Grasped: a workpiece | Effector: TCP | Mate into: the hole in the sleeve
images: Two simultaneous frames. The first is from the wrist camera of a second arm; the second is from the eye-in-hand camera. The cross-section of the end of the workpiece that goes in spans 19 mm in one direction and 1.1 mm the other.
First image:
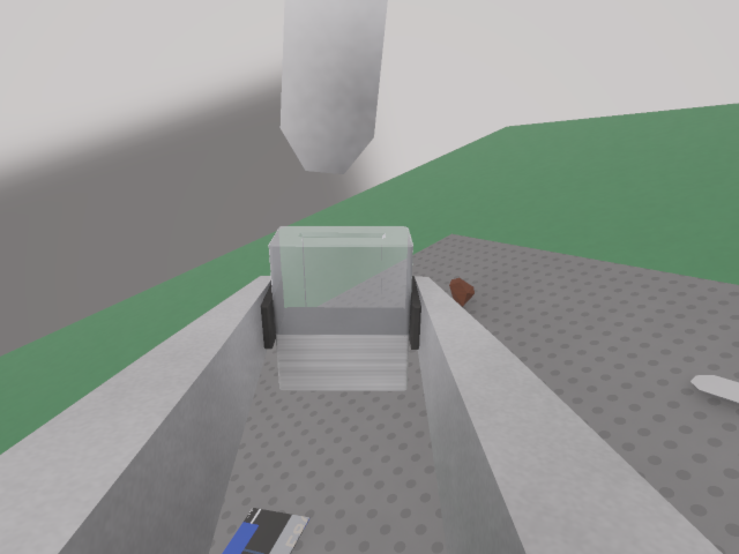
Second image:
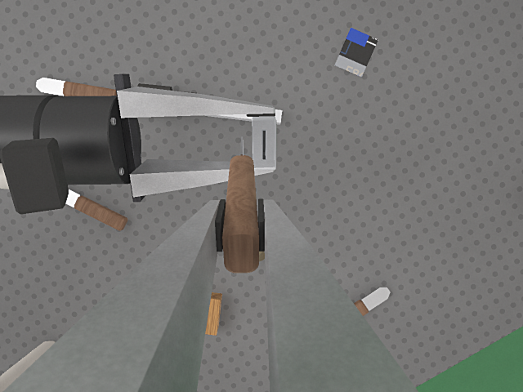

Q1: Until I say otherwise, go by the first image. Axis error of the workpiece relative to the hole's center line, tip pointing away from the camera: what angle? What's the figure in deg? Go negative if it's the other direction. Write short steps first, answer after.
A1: If it were straight, the workpiece would be seen about 80° from end-on
It's seen about 81° from end-on
Its back end leans 81 - 80 = 1° away from the camera, so its tip points towards the camera
Answer: -1
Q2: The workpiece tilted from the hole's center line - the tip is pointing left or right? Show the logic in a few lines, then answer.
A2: Tip at [324, 172]
20 mm back along its center line: [331, 68]
If it were straight, that would be at [321, 67]
The difference has a component of 9.9 px right
At about 5.18 px/mm, that's 9.9 / 5.18 = 1.9 mm
Its back end leans asin(1.9 / 20) = 5° that way, so its tip points left
Answer: left
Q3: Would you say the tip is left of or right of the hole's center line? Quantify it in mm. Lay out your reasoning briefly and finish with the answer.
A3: Tip at [324, 172], hole at [342, 234]
Gap along the axis ≈ 17.9 mm
Pushed straight in, it lands at [327, 253]
Its miss has a component of 15.6 px left
Scale that way ≈ 4.25 px/mm
Offset = 15.6 / 4.25 = 3.7 mm
Answer: left, 3.7 mm
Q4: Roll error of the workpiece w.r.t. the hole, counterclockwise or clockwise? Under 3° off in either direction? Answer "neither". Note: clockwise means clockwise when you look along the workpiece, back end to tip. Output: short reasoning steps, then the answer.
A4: Across its tip, its midline runs from [305, 170] to [343, 174]
Matched to the hole, that would run from [305, 170] to [343, 174]
So it's rolled about 0°
Answer: neither
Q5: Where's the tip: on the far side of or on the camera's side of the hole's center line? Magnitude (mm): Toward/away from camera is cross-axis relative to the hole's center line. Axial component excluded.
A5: camera's side, 13.7 mm
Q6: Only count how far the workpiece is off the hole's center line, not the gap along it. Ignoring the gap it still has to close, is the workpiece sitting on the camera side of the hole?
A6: Yes
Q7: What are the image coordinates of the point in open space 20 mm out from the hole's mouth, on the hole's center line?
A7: [341, 152]
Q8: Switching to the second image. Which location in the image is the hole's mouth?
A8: [264, 145]
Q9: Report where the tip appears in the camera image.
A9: [242, 147]
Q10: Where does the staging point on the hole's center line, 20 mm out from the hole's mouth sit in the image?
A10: [265, 152]
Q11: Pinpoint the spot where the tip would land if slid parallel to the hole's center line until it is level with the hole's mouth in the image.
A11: [243, 141]
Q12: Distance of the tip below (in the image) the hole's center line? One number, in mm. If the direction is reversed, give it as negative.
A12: -2.6
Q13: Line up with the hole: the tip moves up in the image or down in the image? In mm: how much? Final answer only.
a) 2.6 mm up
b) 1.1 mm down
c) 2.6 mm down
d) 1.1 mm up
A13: c
